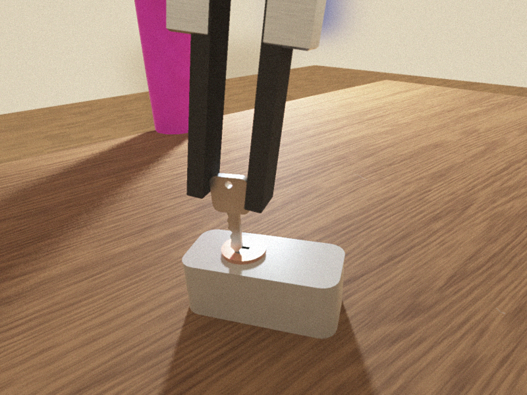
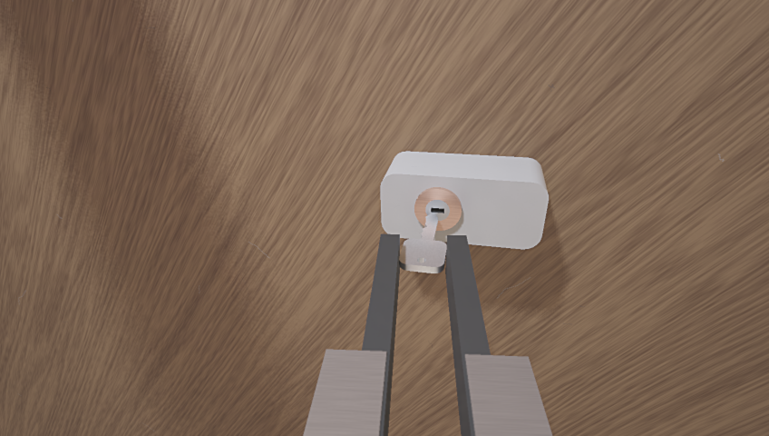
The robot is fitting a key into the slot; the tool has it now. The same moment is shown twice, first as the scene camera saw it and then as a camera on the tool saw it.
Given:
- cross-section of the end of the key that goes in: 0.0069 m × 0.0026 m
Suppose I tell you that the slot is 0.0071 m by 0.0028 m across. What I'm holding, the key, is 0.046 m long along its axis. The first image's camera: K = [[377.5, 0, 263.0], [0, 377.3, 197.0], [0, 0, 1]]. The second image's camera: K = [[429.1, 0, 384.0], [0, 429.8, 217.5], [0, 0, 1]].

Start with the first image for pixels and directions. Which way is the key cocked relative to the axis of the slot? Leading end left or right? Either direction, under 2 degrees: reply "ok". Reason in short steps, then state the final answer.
Leading end at [236, 250]
30 mm back along its center line: [232, 203]
If it were straight, that would be at [232, 202]
The difference has a component of 0.8 px left
At about 1.93 px/mm, that's 0.8 / 1.93 = 0.4 mm
Its tail end leans asin(0.4 / 30) = 1° that way, so its leading end points right
So: ok
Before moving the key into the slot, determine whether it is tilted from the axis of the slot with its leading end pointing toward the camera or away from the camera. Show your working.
Leading end at [236, 250]
30 mm back along its center line: [232, 203]
If it were straight, that would be at [232, 202]
The difference has a component of 0.9 px toward the camera
At about 0.87 px/mm, that's 0.9 / 0.87 = 1.0 mm
Its tail end leans asin(1.0 / 30) = 2° that way, so its leading end points away from the camera
So: Away
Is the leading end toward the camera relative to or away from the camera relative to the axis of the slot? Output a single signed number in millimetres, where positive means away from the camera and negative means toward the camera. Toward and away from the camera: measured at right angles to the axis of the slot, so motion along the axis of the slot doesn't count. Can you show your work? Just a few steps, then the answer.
The first image: leading end at [236, 250], slot at [243, 247]
The second image: leading end at [432, 216], slot at [437, 210]
Let g be the gap along the axis, d the offset away from the first image's camera, and s the offset to the right in the first image
s ≈ -3.9 mm
In the first image it looks -1.2 mm out along the axis: 0.83 g + 0.55 d + 0.01 s = -1.2
In the second image it looks 3.7 mm out along the axis: 0.49 g - 0.74 d - 0.47 s = 3.7
Solving: g = 0.2 mm, d = -2.4 mm
So: -2.4
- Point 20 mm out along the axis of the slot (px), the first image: [241, 216]
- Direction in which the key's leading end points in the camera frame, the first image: [0.05, 0.88, 0.47]
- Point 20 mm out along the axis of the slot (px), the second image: [433, 229]
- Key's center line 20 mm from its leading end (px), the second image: [427, 236]
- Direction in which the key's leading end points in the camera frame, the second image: [0.21, -0.52, 0.83]
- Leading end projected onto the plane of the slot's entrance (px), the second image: [432, 216]
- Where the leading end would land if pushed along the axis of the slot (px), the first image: [236, 250]
